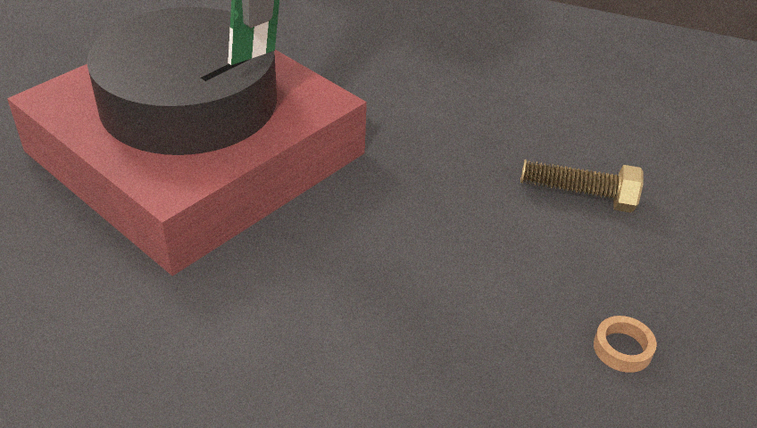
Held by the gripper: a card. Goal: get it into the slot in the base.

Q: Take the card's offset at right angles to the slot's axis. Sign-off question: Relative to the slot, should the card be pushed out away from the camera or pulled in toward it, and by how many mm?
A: Out away from the camera, 8 mm
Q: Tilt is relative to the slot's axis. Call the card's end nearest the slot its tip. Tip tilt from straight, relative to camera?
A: 3° toward the camera.
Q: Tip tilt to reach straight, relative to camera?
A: 3° away from the camera.
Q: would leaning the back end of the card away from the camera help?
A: no
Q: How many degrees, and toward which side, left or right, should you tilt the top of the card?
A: 8 degrees, left
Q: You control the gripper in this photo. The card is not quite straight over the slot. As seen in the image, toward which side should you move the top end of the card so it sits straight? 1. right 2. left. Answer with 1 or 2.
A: 2
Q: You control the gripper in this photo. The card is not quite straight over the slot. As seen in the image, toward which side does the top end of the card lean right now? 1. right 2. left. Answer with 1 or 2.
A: 1
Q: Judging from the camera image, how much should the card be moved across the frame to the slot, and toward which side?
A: 11 mm toward the left
